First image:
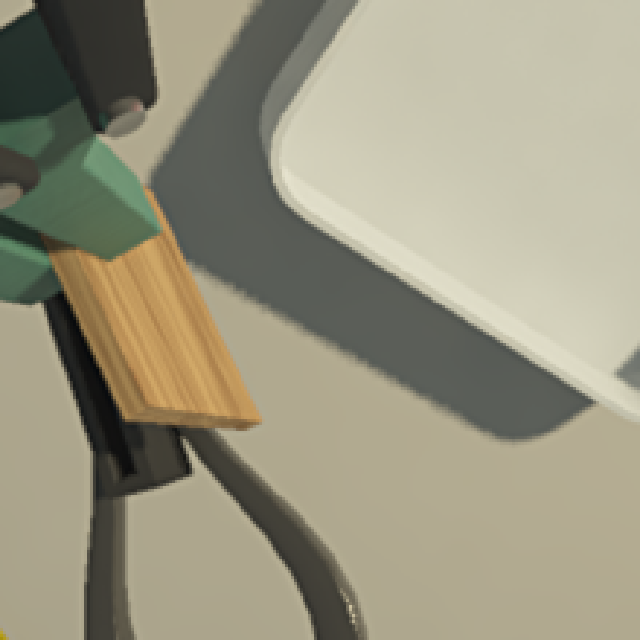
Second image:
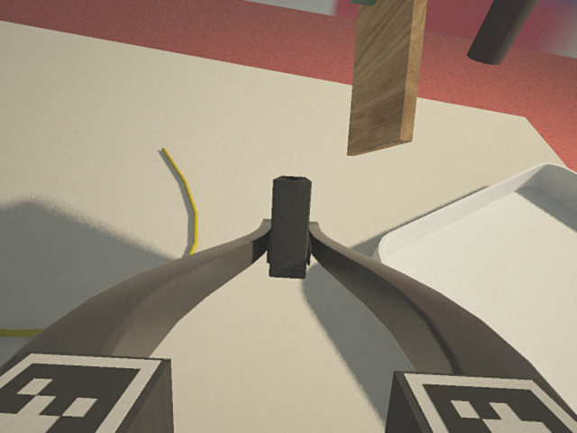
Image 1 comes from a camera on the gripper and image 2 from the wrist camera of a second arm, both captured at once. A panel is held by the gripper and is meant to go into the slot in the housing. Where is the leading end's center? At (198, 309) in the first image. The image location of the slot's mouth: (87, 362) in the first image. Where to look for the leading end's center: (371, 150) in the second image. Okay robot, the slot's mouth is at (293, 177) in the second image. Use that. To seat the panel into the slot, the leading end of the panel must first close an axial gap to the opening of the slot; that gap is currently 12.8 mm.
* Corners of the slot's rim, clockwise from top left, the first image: (41, 254), (58, 246), (135, 473), (117, 480)
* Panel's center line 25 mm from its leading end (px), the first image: (159, 289)
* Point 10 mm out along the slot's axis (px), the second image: (294, 153)
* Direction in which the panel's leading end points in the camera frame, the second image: [-0.06, 0.99, 0.12]
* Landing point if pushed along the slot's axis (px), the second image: (368, 182)
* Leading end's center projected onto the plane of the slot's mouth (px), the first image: (214, 315)
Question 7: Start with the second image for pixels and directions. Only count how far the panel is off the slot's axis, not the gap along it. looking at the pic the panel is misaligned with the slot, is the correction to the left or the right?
to the left
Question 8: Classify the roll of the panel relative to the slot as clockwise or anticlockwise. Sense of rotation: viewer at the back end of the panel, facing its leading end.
Anticlockwise
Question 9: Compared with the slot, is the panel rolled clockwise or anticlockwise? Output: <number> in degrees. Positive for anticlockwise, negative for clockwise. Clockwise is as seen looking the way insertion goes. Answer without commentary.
7
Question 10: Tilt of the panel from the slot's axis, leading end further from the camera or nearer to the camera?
Nearer
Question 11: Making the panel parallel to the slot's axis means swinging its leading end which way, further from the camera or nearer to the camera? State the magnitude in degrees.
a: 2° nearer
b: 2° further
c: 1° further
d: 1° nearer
b
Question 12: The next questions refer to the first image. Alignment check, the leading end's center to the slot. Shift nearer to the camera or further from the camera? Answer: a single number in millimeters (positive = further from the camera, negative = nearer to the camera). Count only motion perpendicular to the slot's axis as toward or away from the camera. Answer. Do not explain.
27
